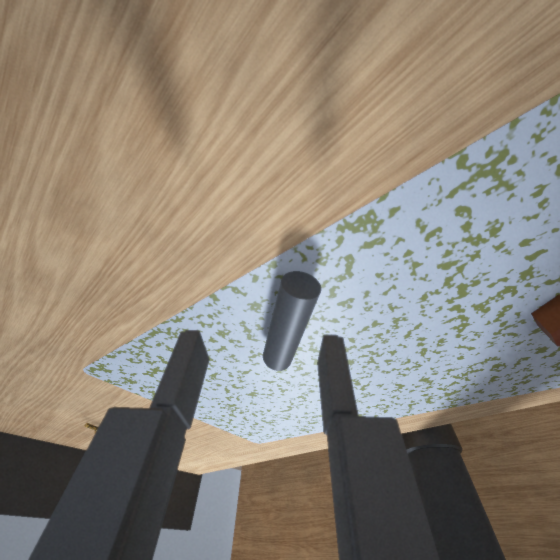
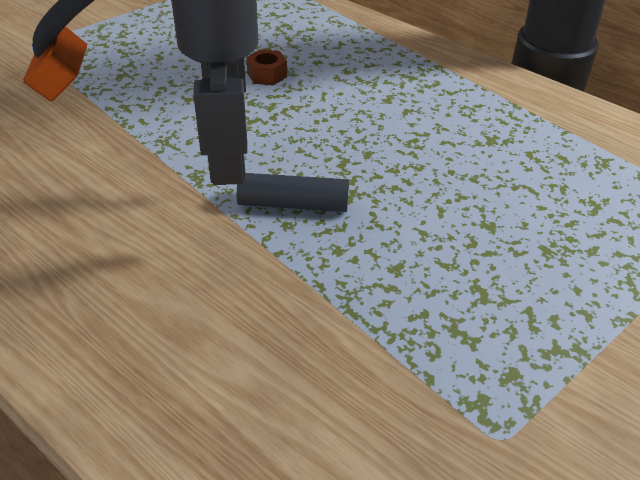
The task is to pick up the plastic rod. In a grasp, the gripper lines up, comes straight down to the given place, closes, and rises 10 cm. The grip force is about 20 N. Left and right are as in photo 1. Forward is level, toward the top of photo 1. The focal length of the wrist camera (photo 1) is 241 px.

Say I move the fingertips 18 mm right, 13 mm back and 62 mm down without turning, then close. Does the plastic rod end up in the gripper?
Yes

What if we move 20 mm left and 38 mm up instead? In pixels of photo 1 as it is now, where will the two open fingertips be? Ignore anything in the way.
(128, 429) and (276, 434)

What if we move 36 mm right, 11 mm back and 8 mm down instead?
(278, 346) and (382, 349)

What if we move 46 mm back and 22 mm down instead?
(227, 355) and (309, 358)

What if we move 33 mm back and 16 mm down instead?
(222, 353) and (311, 356)

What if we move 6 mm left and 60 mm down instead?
(220, 270) and (303, 272)

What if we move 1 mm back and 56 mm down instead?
(227, 274) and (311, 276)

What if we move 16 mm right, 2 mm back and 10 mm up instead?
(234, 366) and (355, 370)

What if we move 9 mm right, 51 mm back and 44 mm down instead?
(245, 333) and (318, 336)
